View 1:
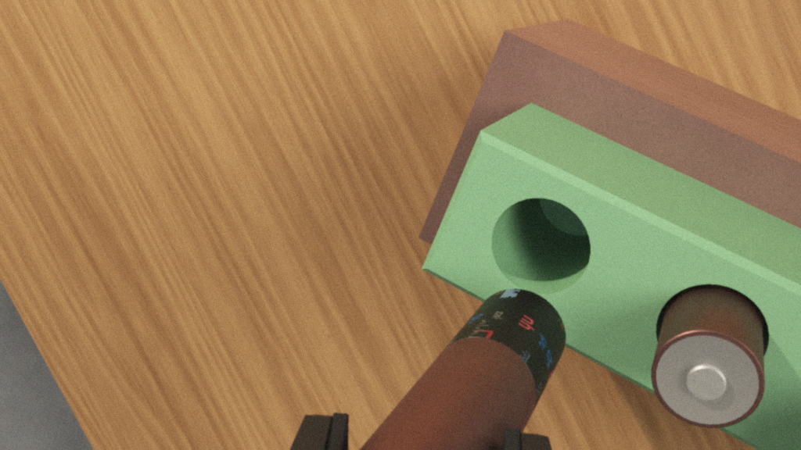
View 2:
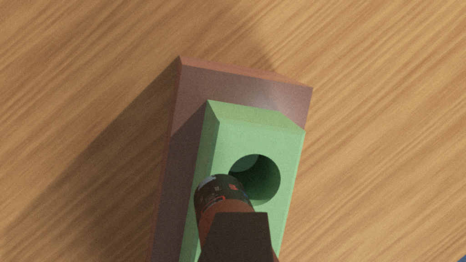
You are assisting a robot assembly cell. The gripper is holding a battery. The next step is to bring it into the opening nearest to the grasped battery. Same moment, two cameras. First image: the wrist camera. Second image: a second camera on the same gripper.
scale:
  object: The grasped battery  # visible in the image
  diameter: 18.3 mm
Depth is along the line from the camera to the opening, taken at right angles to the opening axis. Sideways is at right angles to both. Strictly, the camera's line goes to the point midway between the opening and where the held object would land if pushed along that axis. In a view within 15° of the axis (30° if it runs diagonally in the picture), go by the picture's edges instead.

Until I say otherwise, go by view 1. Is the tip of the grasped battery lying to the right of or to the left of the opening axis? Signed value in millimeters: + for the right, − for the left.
-0.6
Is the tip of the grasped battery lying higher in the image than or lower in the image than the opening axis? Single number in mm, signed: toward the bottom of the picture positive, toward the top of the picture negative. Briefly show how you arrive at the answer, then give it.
Tip at [519, 332], opening at [539, 246]
Gap along the axis ≈ 11.9 mm
Pushed straight in, it lands at [533, 310]
Its miss has a component of 64.5 px toward the bottom of the picture
Scale that way ≈ 4.54 px/mm
Offset = 64.5 / 4.54 = 14.2 mm
Answer: 14.2
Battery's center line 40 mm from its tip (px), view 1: [455, 429]
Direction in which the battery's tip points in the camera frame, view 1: [0.38, -0.26, 0.89]
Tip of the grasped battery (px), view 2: [219, 198]
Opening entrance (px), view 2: [253, 180]
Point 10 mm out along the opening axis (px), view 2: [258, 189]
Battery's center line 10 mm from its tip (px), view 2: [223, 209]
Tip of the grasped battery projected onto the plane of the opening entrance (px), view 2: [216, 187]
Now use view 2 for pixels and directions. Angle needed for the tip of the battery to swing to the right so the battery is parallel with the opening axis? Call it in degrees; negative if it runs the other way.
0
